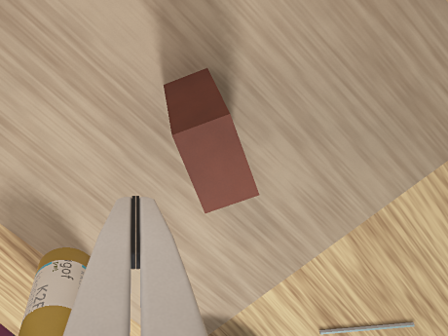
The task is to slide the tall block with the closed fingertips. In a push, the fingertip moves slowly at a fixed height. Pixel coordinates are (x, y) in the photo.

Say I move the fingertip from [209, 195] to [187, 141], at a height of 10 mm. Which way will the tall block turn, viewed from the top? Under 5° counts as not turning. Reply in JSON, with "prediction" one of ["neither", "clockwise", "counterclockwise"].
{"prediction": "clockwise"}

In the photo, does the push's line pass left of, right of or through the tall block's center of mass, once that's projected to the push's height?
Left of it

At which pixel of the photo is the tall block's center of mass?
[206, 134]

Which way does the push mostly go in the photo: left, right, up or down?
up
